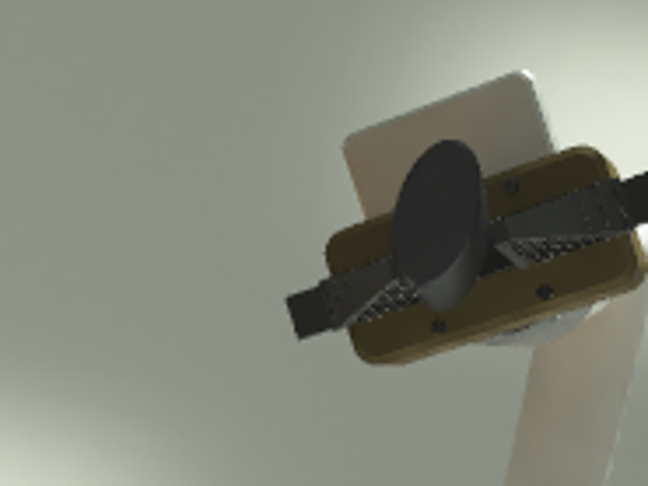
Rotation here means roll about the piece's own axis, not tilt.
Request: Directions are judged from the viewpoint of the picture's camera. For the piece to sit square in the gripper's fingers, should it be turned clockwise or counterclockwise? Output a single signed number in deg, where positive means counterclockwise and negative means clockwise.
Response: 30

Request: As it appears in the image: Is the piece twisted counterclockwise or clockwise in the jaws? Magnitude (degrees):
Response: clockwise, 30°
